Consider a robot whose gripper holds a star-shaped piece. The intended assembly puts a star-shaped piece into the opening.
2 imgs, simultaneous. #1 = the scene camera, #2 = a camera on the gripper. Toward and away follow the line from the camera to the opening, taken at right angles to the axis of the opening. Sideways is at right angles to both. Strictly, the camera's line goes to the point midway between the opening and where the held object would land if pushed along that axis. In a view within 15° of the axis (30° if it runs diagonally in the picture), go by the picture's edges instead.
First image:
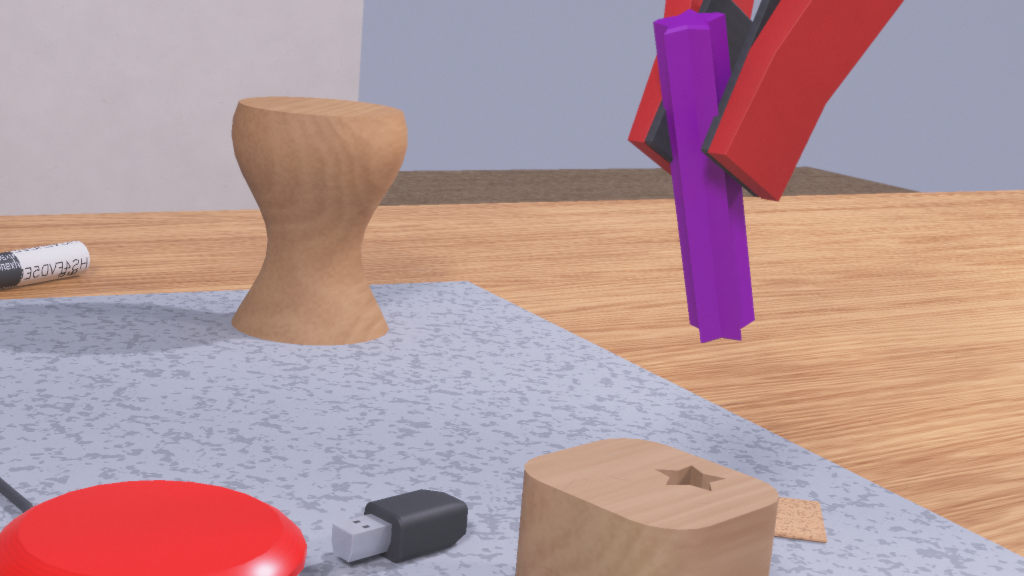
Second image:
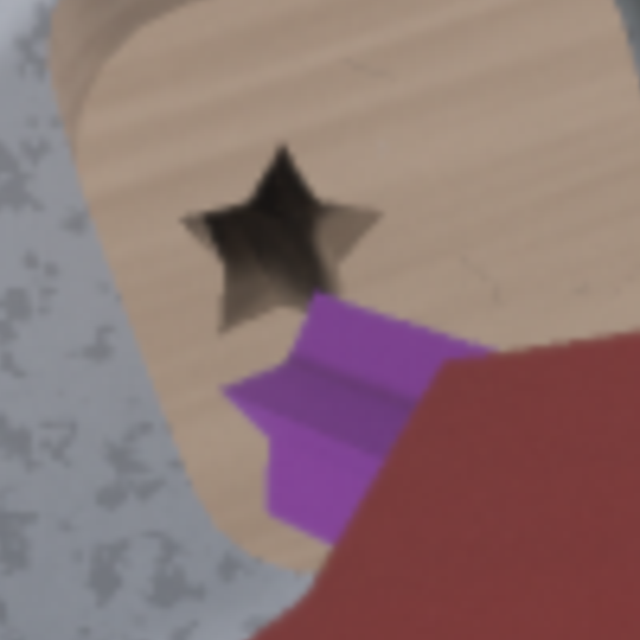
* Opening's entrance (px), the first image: (690, 477)
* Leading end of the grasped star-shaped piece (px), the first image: (722, 329)
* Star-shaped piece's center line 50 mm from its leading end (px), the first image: (698, 118)
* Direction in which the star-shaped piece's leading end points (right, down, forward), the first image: [0.16, 0.87, 0.46]
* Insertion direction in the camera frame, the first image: [-0.08, 0.97, 0.22]
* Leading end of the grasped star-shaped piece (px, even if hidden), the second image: (317, 406)
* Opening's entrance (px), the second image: (282, 248)
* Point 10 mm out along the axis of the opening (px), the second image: (306, 289)
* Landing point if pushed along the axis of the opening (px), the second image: (233, 243)
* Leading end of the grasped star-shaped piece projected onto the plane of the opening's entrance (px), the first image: (705, 476)

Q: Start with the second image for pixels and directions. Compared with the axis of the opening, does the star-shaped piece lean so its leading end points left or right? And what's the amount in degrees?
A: Left, 20°

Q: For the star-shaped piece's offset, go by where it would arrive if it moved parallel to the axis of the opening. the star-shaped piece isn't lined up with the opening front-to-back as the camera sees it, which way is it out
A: forward, toward the camera

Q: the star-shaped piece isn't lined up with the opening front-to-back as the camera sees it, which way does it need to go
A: back, away from the camera

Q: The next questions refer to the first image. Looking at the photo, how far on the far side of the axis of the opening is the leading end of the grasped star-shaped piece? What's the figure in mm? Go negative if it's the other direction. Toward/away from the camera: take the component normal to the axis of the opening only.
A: 1.8

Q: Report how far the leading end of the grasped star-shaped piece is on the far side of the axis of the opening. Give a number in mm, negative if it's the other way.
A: 1.8

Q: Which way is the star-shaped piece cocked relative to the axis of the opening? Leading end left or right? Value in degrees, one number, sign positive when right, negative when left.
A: 11

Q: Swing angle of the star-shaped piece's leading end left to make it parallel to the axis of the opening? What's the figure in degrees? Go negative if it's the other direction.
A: 11
